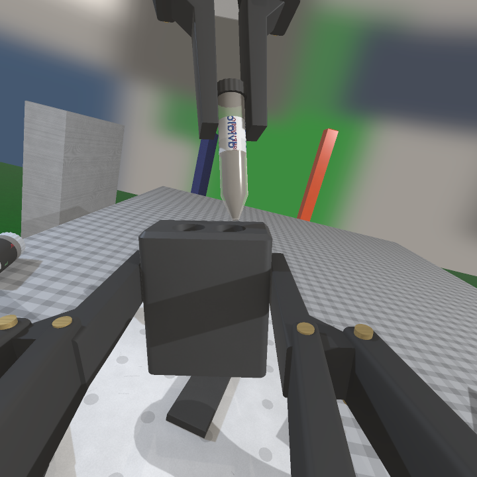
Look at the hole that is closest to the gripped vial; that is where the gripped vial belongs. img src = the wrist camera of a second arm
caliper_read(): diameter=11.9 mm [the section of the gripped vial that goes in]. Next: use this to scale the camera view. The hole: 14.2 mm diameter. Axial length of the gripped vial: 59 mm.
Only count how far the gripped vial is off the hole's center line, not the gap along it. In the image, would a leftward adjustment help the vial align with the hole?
Yes
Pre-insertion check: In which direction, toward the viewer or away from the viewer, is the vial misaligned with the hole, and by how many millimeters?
Away from the viewer, 3.1 mm
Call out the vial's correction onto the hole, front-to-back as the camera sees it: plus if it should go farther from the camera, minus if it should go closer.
-3.1 mm
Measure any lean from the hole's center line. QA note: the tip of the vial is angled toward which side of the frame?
Right
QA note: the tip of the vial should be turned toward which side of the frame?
Left
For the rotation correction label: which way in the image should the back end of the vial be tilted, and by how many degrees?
Right, 2.8°
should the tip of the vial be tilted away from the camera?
yes
